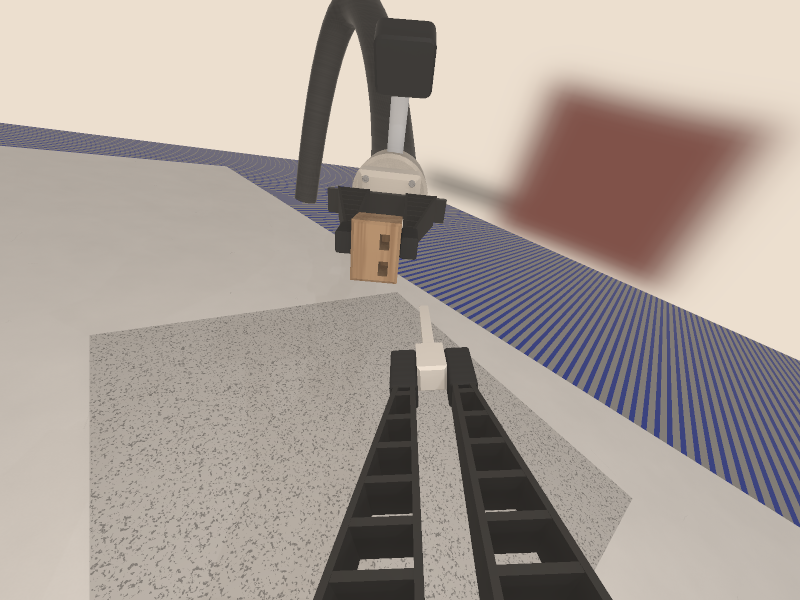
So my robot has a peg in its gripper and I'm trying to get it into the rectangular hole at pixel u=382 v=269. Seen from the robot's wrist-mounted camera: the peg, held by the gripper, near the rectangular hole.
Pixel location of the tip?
x=423, y=312
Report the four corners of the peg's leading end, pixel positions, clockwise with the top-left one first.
x=419, y=305, x=428, y=305, x=428, y=318, x=419, y=318
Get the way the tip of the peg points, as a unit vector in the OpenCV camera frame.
[-0.01, -0.39, 0.92]
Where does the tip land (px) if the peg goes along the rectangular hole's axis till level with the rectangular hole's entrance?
x=422, y=303
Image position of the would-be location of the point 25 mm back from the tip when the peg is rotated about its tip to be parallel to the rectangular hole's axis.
x=426, y=336
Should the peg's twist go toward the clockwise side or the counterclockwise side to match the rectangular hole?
clockwise
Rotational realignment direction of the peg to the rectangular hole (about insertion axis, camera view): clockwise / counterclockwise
clockwise
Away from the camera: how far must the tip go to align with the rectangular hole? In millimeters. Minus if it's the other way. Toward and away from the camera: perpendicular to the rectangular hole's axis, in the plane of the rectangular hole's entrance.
-18.4
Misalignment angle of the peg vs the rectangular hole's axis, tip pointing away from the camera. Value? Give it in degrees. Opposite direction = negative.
0
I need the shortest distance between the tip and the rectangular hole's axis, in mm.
28.0
